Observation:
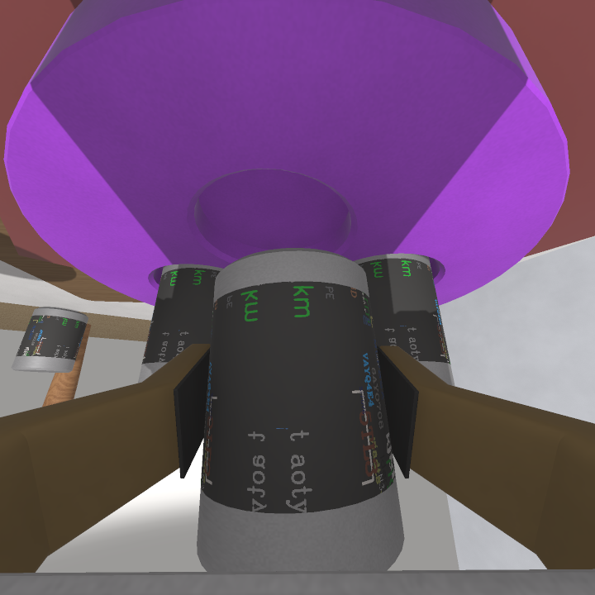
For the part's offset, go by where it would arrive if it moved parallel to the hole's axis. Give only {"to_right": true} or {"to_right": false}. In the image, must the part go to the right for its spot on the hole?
{"to_right": false}
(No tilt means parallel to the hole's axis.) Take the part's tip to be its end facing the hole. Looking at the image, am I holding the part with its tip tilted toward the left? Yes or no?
Yes
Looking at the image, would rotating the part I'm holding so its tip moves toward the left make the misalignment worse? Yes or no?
Yes
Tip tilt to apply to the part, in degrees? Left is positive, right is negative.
-3°
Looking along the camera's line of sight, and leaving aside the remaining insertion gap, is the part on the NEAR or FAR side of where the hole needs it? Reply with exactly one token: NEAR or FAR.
NEAR
